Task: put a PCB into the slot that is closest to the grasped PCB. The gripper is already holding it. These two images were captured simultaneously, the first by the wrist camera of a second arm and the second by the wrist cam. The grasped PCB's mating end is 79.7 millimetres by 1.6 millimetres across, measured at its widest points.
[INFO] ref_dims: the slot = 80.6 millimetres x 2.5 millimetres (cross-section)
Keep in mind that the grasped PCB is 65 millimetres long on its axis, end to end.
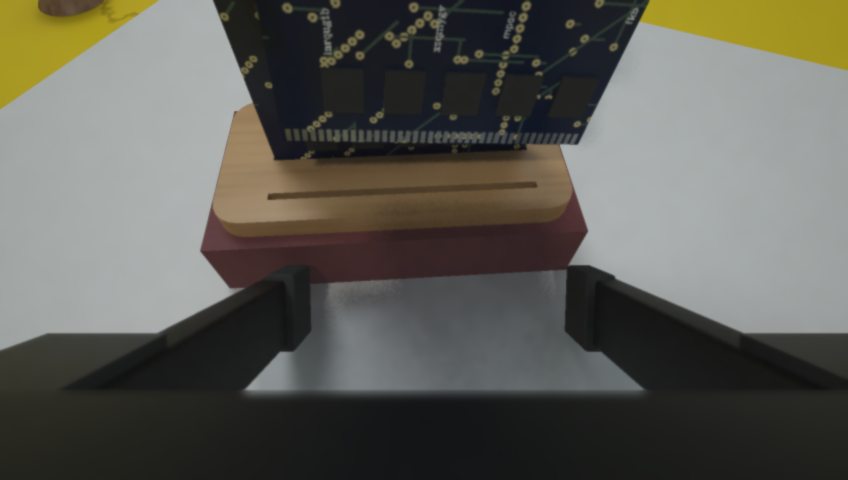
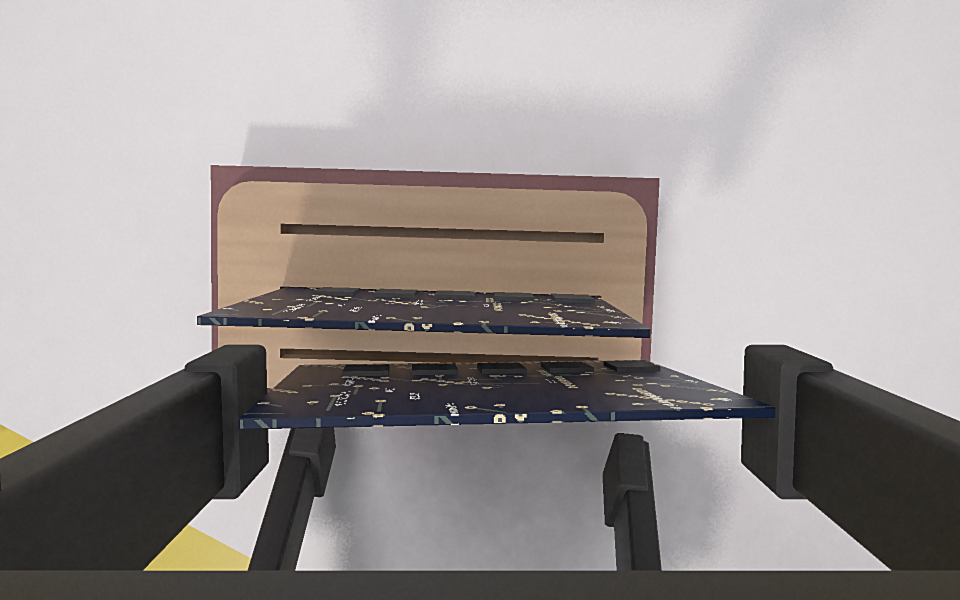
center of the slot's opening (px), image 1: (404, 190)
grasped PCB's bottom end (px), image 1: (437, 141)
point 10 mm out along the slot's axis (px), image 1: (403, 167)
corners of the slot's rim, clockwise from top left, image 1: (271, 193), (532, 181), (534, 187), (270, 200)
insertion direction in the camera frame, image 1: [-0.01, 0.54, 0.84]
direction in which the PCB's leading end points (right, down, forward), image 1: [-0.10, 0.60, 0.79]
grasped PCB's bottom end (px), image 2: (476, 365)
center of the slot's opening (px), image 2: (439, 357)
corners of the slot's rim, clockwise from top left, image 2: (283, 348), (594, 357), (594, 367), (283, 358)
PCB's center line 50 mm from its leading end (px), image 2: (504, 401)
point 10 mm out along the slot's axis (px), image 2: (437, 365)
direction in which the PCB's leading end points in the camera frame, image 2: [-0.10, -0.04, 0.99]
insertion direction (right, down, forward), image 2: [0.00, -0.10, 1.00]
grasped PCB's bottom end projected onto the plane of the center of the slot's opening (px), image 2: (476, 352)
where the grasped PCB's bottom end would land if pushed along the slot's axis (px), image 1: (434, 185)

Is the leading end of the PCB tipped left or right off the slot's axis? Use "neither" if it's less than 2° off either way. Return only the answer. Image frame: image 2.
left

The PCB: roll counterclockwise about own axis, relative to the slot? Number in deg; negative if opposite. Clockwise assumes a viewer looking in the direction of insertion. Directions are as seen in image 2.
2

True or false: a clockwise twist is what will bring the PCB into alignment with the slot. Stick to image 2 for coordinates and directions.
True

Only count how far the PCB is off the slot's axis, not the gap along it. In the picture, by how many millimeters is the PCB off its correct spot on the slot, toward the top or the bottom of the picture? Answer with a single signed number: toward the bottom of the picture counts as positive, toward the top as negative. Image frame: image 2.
-1 mm

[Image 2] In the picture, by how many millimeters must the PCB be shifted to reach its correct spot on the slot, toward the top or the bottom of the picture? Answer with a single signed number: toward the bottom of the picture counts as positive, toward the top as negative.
+1 mm

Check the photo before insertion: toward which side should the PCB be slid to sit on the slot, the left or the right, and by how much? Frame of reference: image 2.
The left, 9 mm

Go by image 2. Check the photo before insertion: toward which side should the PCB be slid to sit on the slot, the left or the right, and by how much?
The left, 9 mm

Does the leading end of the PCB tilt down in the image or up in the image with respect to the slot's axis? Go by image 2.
down

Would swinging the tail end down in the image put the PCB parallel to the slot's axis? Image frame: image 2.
yes

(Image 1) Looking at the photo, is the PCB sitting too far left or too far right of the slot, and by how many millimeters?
Too far right, 9 mm

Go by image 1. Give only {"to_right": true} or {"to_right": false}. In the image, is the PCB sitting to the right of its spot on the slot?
{"to_right": true}
